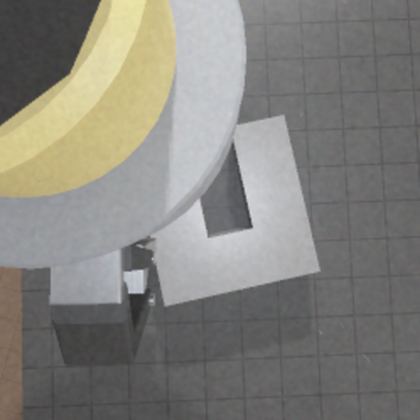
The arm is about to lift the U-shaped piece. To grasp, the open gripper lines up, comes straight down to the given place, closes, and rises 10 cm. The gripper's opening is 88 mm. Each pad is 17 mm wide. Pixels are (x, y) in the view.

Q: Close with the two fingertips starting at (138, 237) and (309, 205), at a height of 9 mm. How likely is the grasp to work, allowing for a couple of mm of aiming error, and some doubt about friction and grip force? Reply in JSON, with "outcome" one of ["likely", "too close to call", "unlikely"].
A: {"outcome": "likely"}
